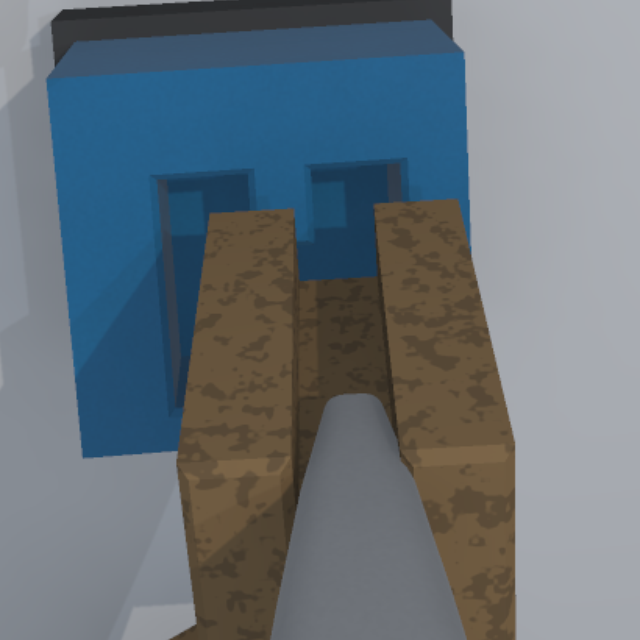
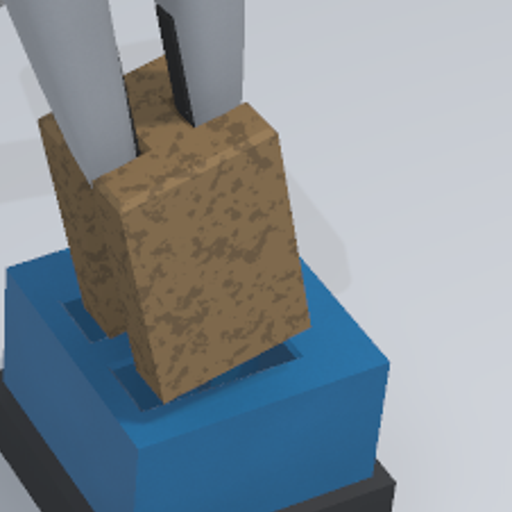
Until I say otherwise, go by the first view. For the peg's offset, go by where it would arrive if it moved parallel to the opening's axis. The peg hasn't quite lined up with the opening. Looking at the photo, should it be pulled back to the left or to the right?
It should be pulled back to the left.
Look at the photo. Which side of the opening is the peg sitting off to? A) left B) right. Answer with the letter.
B
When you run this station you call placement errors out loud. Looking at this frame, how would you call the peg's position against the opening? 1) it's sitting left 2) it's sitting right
2
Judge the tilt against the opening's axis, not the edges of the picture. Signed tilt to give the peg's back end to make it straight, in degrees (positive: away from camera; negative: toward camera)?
-11°
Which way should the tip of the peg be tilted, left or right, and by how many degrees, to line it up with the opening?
Left, 4 degrees
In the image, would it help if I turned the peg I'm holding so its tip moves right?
No
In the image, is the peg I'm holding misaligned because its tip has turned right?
Yes
